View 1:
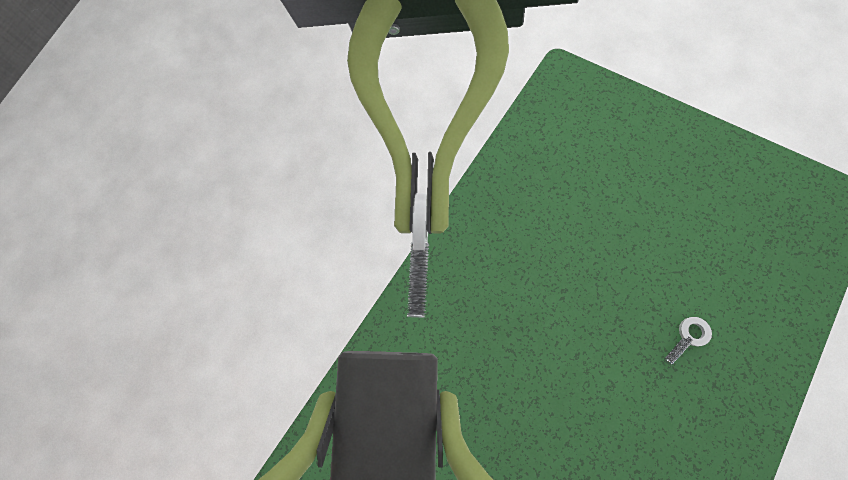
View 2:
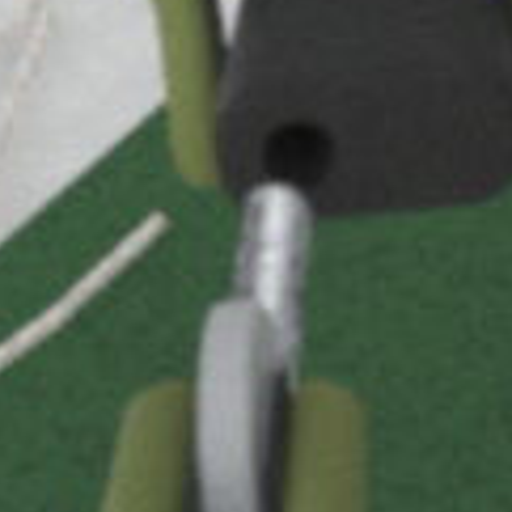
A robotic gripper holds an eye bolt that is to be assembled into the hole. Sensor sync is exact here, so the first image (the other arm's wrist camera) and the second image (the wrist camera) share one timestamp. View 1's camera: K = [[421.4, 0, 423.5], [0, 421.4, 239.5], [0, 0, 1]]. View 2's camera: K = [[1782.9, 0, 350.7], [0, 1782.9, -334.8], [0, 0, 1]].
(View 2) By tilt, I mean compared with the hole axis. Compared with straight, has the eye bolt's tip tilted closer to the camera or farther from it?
Closer to the camera.
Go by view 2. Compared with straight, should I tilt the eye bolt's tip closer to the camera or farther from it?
Farther from the camera.
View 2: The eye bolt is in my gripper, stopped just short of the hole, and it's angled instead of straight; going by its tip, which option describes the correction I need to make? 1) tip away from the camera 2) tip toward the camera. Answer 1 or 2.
1
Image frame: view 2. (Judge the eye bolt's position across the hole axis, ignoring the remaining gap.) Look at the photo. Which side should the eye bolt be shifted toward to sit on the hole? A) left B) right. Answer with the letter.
B
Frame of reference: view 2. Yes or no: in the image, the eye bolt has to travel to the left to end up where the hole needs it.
No
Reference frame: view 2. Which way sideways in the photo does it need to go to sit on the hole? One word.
right
